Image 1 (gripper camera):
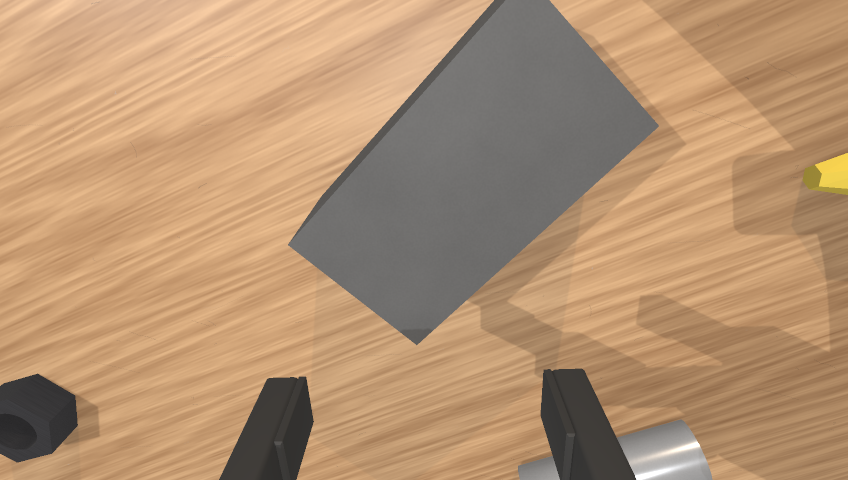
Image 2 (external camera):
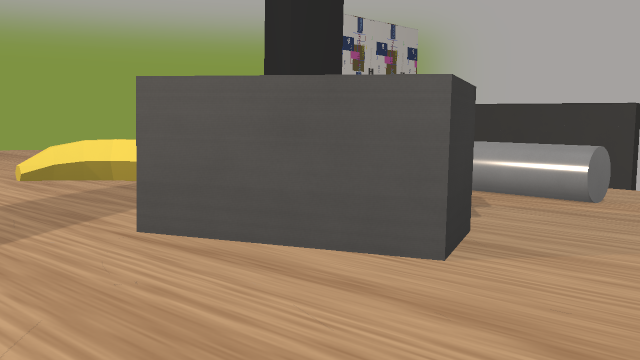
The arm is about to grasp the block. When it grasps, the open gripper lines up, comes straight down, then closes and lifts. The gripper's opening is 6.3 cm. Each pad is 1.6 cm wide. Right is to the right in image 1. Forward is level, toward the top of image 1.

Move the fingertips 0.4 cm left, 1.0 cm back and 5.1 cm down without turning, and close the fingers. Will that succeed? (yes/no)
no

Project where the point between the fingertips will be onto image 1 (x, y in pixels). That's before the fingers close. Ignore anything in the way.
(414, 323)

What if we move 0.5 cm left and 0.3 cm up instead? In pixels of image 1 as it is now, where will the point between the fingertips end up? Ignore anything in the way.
(407, 402)

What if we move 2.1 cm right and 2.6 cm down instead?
(489, 341)

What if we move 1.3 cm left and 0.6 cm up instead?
(375, 411)

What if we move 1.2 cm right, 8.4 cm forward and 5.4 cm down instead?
(464, 60)
